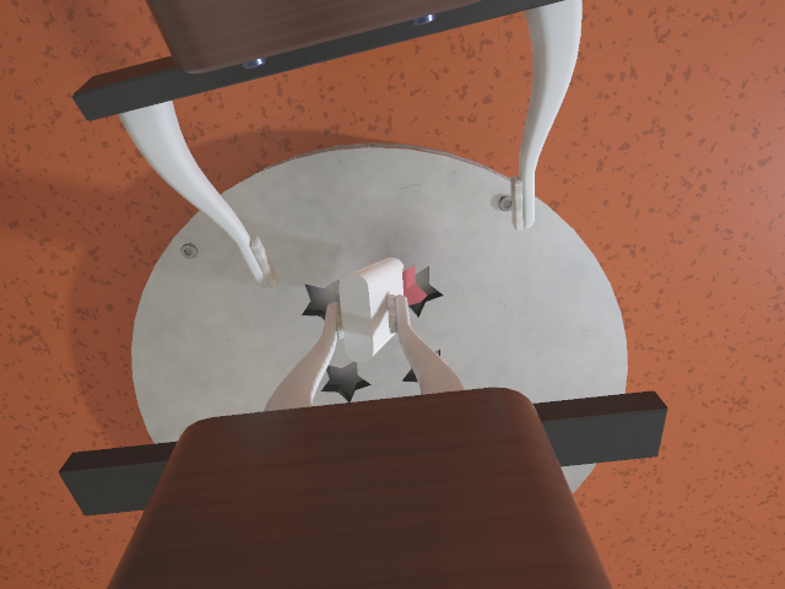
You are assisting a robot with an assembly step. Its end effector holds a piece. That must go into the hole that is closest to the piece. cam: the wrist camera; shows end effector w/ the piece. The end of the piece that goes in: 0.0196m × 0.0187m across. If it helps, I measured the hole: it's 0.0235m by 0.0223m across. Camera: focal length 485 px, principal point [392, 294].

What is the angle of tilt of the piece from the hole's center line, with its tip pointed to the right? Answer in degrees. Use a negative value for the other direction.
14
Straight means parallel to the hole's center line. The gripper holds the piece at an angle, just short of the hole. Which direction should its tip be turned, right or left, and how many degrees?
Left, 14 degrees
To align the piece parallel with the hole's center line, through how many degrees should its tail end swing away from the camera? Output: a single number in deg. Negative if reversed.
13
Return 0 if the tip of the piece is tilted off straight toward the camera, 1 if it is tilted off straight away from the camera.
1
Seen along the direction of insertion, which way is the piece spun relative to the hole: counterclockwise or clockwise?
It's spun clockwise.
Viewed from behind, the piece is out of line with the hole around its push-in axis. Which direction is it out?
Clockwise
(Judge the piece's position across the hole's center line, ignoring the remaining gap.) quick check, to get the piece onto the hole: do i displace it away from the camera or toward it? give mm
away from the camera, 8.1 mm
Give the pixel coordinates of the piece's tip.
[401, 287]
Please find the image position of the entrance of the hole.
[414, 291]
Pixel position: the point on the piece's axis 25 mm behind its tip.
[383, 300]
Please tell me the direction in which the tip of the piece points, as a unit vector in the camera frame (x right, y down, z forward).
[0.26, -0.18, 0.95]
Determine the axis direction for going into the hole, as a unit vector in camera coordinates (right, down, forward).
[0.01, -0.39, 0.92]
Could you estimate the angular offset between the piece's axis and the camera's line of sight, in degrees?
17
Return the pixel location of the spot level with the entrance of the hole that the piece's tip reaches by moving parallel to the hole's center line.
[401, 273]
